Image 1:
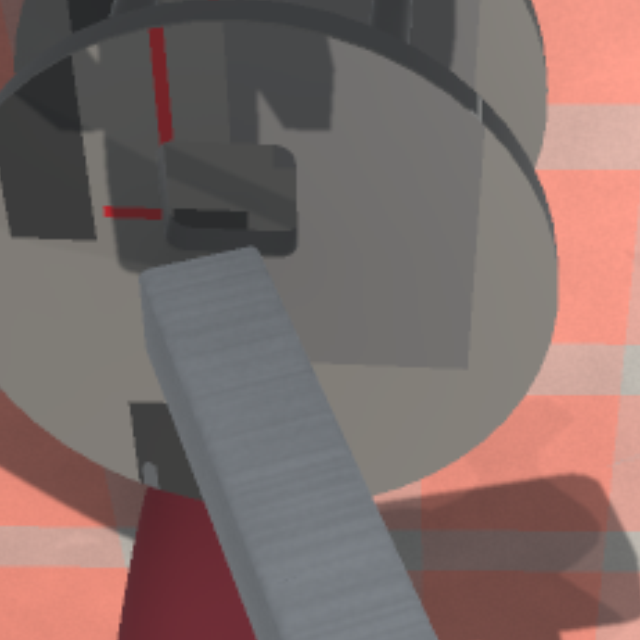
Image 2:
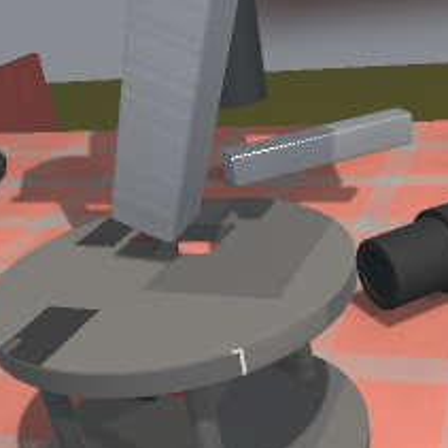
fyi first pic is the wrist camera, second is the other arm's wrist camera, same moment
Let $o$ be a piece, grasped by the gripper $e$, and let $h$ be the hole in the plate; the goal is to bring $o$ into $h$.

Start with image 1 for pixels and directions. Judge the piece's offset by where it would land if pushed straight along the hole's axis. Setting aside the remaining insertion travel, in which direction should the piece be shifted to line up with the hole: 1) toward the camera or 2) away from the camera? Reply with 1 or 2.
1

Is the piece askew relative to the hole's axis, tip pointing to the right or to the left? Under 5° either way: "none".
left

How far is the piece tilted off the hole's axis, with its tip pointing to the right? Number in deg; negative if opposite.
-24

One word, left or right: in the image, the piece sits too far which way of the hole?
left

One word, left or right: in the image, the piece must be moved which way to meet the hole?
right

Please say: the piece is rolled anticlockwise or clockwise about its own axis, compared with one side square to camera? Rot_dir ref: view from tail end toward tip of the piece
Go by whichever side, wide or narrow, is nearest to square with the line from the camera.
clockwise

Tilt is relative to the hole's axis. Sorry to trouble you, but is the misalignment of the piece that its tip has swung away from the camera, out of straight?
No

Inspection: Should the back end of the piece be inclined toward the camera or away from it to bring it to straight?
The back end should be inclined 2° toward the camera.
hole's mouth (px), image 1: (228, 200)
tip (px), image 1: (201, 301)
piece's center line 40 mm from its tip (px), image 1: (314, 571)
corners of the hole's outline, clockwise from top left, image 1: (154, 139), (295, 145), (298, 258), (165, 252)
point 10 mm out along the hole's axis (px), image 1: (218, 253)
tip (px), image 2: (156, 213)
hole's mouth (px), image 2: (191, 236)
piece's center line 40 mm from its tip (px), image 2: (181, 26)
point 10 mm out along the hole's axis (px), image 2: (183, 193)
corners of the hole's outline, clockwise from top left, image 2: (142, 251), (175, 221), (238, 222), (209, 254)
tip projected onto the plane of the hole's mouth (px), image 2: (165, 252)
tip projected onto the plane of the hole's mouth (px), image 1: (210, 254)
